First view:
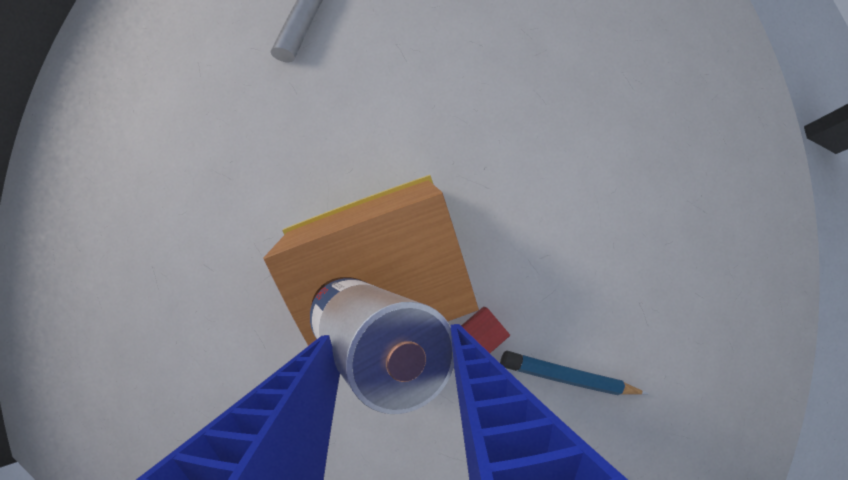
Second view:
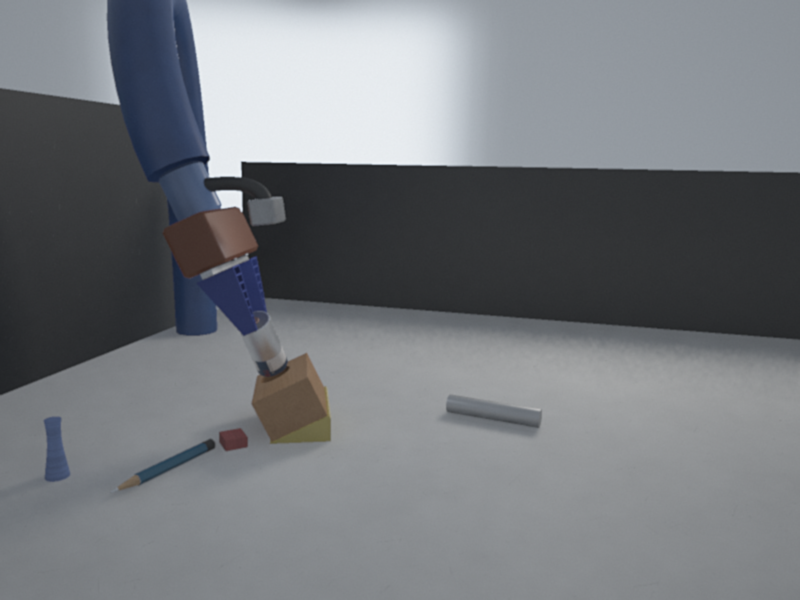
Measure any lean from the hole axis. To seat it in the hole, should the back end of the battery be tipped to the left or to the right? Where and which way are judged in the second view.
left
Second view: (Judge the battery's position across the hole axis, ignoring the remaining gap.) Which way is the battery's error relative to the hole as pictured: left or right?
Right
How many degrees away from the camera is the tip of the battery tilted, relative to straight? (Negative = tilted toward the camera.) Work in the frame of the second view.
25°
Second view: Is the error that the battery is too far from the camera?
No
